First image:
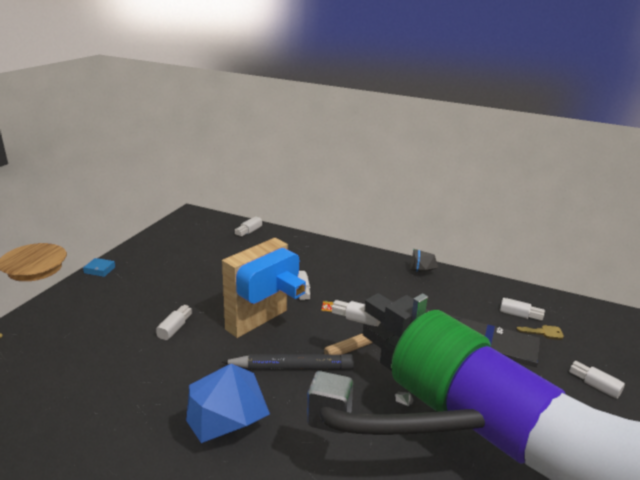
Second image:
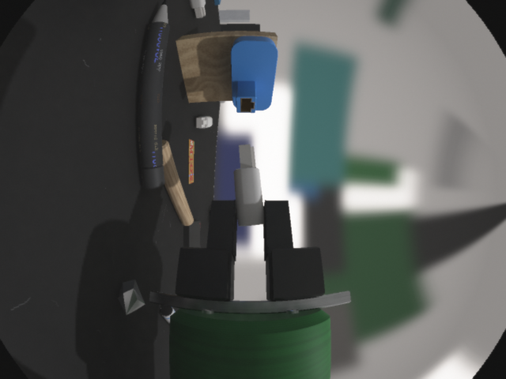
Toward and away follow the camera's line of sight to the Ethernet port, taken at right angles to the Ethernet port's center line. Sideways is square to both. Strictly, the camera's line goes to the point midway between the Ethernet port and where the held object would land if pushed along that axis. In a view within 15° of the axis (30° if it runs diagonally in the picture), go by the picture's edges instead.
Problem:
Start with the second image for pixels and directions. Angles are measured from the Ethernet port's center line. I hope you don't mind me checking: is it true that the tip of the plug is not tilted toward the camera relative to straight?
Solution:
No

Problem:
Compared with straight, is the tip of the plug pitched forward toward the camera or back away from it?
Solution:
The tip is pitched forward toward the camera.

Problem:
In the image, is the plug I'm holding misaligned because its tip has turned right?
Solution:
No

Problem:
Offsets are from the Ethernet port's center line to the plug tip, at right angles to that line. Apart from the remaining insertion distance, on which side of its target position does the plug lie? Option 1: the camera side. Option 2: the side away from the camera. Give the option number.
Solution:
2
